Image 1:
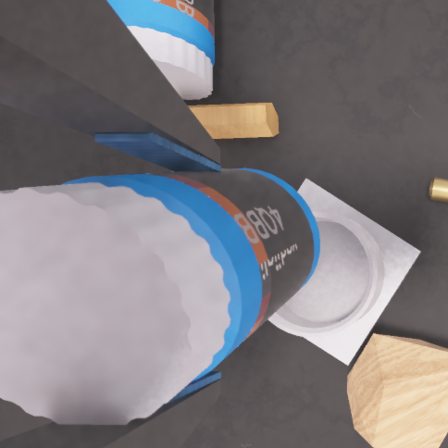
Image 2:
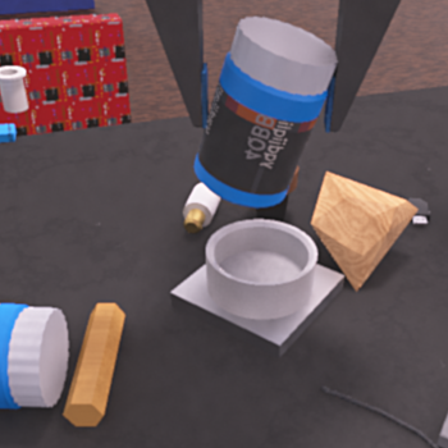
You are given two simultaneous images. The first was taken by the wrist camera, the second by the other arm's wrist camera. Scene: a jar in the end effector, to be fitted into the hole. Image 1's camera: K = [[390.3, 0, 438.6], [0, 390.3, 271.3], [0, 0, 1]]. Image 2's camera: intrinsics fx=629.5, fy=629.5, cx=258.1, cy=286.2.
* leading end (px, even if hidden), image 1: (255, 237)
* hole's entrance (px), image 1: (312, 272)
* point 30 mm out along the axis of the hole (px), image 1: (285, 273)
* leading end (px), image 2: (239, 181)
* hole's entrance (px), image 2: (261, 250)
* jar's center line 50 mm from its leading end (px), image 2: (275, 79)
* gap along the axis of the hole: 41.8 mm
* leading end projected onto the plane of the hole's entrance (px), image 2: (237, 255)
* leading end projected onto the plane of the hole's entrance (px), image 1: (300, 244)
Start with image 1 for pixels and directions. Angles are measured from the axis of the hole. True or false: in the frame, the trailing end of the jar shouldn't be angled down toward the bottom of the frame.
True
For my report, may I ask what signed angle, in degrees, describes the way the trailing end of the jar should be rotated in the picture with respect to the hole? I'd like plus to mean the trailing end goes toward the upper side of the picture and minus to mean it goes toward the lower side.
+16°
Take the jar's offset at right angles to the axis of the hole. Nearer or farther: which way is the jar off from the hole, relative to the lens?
Farther
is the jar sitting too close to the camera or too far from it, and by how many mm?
too far from the camera, 5.8 mm
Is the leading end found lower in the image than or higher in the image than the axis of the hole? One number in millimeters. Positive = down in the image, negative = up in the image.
-11.7
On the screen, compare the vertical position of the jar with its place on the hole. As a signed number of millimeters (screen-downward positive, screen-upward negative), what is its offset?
-11.7 mm
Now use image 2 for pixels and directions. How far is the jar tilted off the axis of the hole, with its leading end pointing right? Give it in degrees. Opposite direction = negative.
-16
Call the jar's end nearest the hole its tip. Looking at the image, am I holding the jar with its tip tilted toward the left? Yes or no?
Yes
